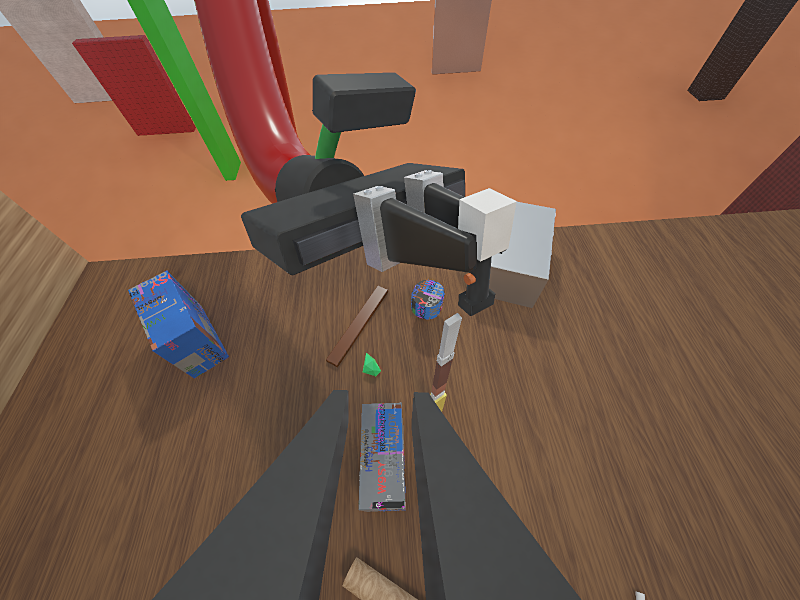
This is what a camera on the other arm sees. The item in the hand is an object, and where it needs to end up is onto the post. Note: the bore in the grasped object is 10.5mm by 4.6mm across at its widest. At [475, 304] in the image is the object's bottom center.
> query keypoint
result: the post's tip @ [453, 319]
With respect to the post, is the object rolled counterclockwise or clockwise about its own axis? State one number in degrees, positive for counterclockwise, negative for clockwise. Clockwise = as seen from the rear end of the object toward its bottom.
-2

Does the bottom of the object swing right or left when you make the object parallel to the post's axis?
left

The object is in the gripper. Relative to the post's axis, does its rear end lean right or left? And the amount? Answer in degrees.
left, 7 deg

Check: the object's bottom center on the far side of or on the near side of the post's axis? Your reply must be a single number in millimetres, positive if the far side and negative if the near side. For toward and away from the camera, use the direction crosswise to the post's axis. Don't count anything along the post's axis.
5.1

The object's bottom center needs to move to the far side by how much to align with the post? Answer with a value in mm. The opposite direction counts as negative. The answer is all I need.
-5.1

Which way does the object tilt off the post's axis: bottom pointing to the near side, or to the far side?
near side

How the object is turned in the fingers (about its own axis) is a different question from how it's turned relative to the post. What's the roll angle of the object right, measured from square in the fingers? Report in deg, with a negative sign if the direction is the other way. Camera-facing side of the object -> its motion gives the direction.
-9

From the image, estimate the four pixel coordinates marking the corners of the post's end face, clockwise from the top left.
[444, 321], [457, 312], [462, 317], [448, 326]

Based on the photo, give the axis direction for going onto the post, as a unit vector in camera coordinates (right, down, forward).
[0.03, 0.55, 0.83]

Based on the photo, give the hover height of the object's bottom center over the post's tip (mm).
13.6 mm

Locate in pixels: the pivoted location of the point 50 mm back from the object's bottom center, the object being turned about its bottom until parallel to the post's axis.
[493, 244]

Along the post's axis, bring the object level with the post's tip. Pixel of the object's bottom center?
[472, 316]
